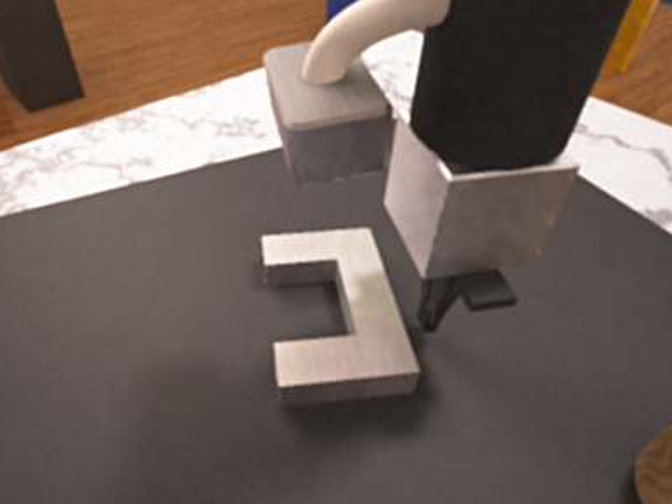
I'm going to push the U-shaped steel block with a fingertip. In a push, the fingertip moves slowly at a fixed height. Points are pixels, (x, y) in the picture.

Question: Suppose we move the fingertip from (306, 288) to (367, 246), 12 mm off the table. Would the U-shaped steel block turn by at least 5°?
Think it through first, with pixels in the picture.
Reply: In the picture, it goes mostly right.
The center of mass is at (341, 305).
The push's line passes above the center of mass.
Pushing right, above the center of mass, turns it clockwise.
Answer: Yes.
